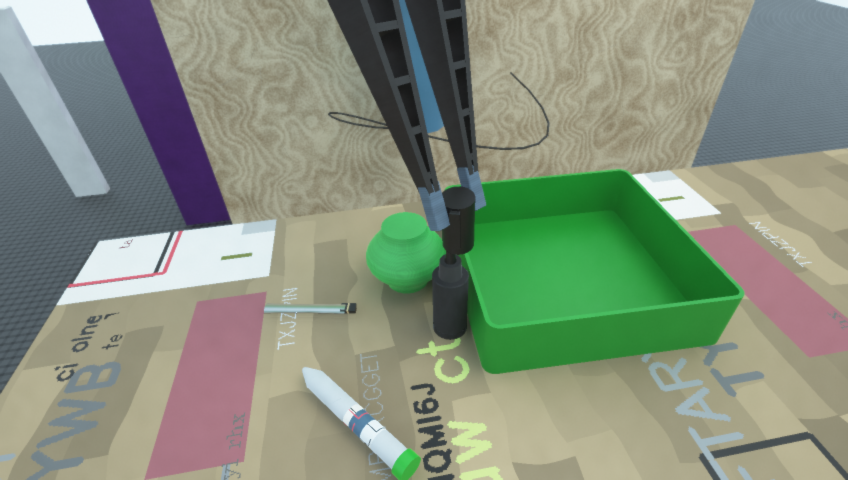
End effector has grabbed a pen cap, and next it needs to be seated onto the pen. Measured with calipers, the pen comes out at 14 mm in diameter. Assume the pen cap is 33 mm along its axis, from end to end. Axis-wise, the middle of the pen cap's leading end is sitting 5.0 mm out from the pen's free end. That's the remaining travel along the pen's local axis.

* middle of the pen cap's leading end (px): (458, 243)
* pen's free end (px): (450, 250)
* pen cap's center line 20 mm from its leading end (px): (457, 217)
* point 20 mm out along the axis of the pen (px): (450, 222)
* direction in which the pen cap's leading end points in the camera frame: [0.06, 0.70, 0.72]
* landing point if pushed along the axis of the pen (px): (458, 250)
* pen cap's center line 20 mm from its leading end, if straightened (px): (458, 214)

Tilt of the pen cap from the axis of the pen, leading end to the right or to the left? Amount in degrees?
1 degree right

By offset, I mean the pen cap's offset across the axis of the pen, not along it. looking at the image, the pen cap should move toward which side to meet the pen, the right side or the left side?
the left side

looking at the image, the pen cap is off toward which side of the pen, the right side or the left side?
the right side

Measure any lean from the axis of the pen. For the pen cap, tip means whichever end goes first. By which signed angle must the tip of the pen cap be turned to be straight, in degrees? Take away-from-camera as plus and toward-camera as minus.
-7°
